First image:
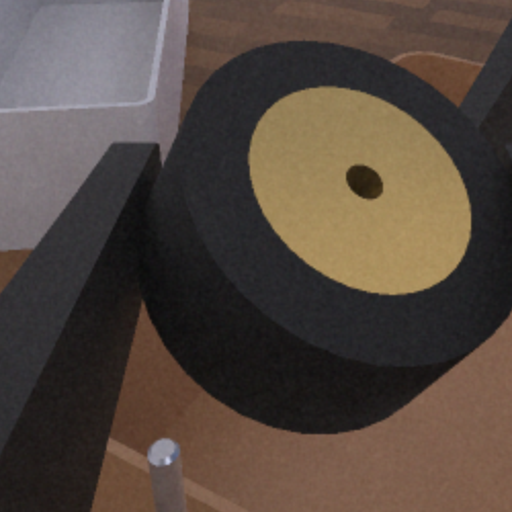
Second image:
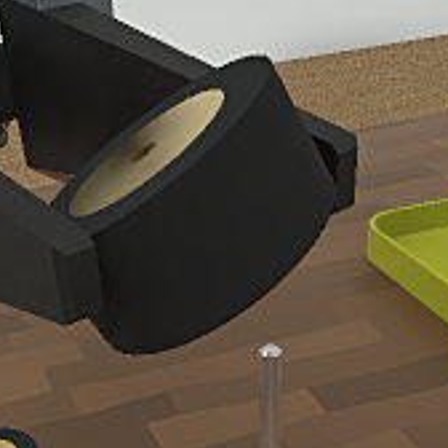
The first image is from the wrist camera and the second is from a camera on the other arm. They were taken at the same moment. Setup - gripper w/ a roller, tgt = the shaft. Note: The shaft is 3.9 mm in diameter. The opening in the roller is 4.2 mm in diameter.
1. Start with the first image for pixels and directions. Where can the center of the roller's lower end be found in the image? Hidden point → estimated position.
[299, 266]

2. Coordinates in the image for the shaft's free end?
[163, 448]

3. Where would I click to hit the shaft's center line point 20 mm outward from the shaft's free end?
[146, 325]

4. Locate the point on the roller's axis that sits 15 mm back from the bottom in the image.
[352, 197]

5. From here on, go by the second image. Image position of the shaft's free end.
[270, 348]

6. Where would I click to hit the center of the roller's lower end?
[216, 264]

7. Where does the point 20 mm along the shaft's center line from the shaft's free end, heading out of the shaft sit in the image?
[270, 237]

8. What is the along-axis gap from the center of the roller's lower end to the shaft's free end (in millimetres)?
23.0 mm

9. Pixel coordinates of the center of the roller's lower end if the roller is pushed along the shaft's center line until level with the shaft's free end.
[222, 400]

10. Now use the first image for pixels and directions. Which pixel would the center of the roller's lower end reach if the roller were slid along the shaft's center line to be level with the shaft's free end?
[301, 405]

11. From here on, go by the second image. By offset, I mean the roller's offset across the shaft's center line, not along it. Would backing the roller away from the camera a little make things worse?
No

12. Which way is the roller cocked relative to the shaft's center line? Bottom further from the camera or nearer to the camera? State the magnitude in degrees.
further, 1.8°

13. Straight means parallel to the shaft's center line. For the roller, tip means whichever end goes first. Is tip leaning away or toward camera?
away

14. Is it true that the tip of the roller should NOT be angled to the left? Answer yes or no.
no

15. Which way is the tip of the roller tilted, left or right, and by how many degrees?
Right, 29.4 degrees
